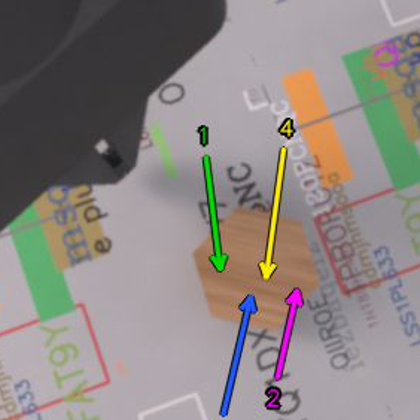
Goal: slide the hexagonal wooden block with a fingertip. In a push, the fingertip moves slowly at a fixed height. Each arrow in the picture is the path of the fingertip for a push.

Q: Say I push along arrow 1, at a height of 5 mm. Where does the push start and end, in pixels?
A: From (206, 157) to (220, 268)

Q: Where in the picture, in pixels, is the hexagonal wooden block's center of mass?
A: (256, 269)

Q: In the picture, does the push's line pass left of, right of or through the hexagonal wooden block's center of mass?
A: Left of it

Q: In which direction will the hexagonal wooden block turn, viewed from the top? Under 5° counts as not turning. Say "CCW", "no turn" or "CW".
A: CCW
